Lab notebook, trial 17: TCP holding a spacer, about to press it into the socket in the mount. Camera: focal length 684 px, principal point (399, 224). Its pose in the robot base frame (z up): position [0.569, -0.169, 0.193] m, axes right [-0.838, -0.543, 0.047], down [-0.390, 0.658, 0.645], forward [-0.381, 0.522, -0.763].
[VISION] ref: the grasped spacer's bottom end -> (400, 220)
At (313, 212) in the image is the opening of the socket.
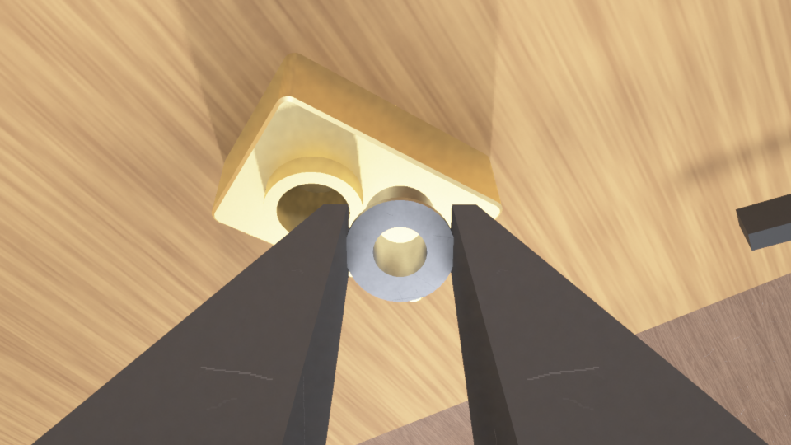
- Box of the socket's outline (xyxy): [276, 183, 349, 239]
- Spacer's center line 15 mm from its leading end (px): (400, 242)
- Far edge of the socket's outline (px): (314, 240)
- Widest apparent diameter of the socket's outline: 74 px
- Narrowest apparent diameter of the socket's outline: 56 px
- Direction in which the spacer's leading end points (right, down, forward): [0.00, -0.37, 0.93]
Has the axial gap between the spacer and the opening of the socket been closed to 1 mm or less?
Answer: No
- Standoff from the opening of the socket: 16 mm
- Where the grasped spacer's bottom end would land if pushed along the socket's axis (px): (397, 184)
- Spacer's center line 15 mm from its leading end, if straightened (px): (402, 258)
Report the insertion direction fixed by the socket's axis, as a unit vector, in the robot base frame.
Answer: [0.00, 0.00, -1.00]
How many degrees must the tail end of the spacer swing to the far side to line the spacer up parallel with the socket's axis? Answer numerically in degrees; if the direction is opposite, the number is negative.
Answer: 19
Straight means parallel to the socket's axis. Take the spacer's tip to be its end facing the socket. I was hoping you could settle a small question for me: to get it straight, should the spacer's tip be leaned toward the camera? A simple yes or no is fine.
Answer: Yes
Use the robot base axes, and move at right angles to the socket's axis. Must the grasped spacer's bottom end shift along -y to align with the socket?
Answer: No
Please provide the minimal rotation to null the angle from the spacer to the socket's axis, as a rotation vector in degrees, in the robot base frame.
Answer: [-14, -12, 0]
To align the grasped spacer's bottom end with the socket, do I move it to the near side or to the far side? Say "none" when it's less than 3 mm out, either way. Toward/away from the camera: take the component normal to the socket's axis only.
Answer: Far side
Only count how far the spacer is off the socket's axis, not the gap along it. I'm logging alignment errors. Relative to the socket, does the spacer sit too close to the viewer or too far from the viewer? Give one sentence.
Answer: It sits too close to the viewer.
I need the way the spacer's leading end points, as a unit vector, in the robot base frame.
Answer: [-0.21, 0.25, -0.95]
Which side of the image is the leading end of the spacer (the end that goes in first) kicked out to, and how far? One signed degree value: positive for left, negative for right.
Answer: -3°
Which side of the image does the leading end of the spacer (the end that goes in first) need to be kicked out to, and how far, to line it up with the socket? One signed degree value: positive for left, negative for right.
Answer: 3°
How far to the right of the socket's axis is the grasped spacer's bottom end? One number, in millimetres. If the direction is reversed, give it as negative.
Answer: 24
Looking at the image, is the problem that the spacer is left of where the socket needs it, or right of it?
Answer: It's right of it.
